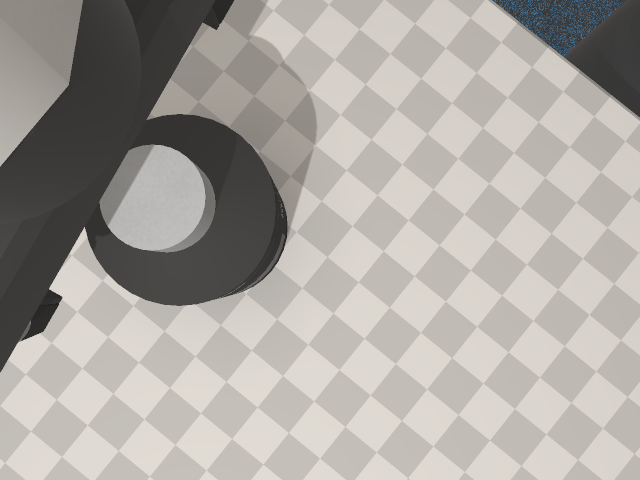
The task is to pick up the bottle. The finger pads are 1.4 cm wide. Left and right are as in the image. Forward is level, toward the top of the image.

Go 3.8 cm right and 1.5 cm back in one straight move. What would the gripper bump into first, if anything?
Nothing
